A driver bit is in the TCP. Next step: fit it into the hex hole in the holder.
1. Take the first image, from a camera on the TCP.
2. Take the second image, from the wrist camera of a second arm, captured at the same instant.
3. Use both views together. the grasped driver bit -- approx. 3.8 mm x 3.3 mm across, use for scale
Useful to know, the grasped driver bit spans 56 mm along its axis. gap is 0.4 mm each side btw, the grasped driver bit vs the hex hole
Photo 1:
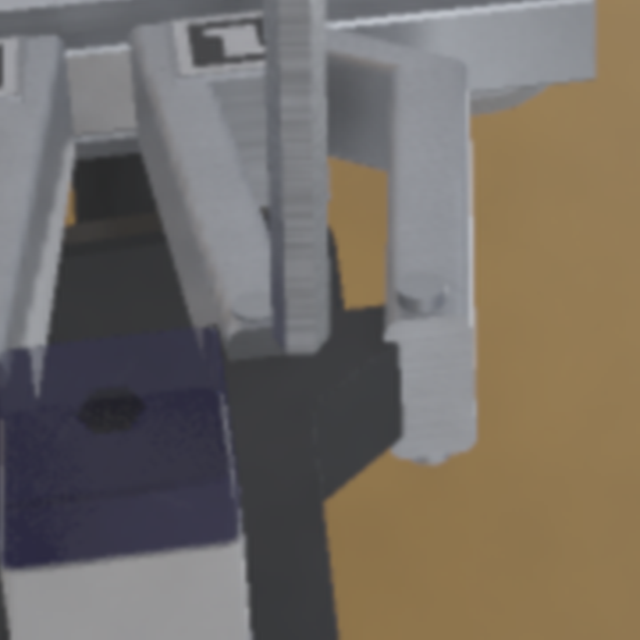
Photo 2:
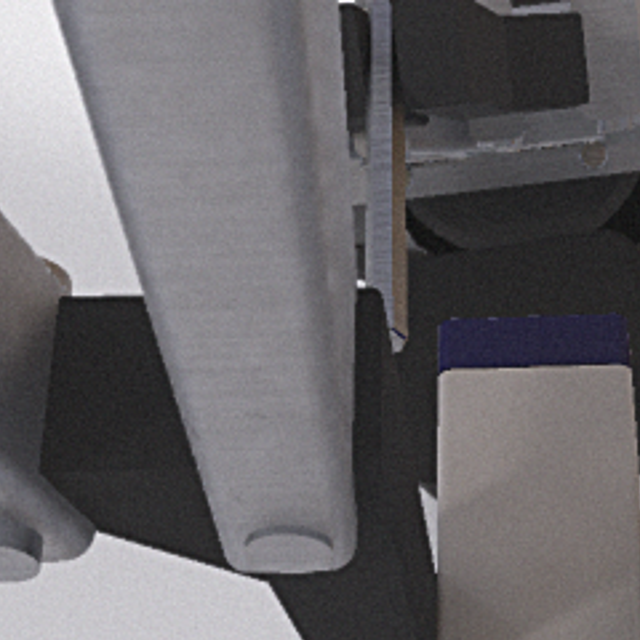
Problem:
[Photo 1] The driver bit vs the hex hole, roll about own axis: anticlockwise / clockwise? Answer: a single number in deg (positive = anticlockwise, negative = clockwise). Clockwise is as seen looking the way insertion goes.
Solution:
-6.3
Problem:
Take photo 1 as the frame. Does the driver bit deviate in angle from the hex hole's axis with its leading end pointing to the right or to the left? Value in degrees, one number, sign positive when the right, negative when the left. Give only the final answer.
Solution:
-1.6
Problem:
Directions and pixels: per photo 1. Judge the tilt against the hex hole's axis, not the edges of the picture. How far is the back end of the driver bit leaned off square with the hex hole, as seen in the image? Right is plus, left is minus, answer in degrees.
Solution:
1.6°
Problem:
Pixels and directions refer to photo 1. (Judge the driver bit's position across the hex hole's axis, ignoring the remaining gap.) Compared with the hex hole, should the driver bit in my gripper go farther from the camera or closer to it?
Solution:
It should go closer to the camera.
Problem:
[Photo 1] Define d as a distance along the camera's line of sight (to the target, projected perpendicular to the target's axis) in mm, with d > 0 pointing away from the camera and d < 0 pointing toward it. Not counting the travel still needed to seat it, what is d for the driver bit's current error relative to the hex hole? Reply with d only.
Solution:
0.8
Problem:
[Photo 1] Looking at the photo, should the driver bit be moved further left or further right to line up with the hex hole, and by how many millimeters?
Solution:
Further left, 12.9 mm
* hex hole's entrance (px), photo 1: [110, 409]
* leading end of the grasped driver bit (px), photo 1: [300, 338]
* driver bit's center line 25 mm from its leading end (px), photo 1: [294, 13]
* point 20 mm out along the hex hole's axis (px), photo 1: [83, 159]
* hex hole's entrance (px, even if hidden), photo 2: [534, 373]
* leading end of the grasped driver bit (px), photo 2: [386, 342]
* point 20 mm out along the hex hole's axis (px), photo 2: [529, 207]
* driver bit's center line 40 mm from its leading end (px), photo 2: [385, 40]
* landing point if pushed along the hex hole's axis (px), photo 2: [385, 374]
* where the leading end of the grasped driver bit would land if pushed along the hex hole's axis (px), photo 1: [302, 381]
